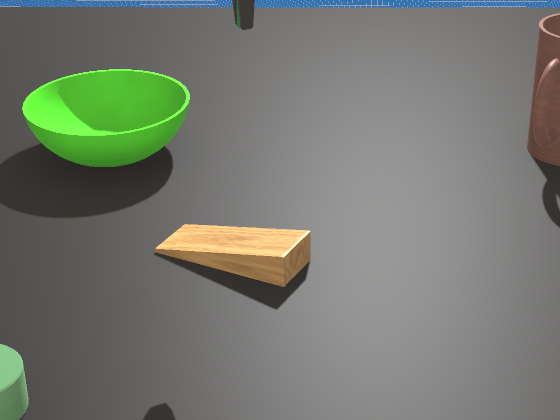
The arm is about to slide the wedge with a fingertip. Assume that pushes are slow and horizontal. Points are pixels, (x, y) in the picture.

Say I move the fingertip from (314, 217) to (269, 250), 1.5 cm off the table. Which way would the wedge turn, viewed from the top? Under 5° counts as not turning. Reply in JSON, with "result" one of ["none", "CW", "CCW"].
{"result": "CW"}
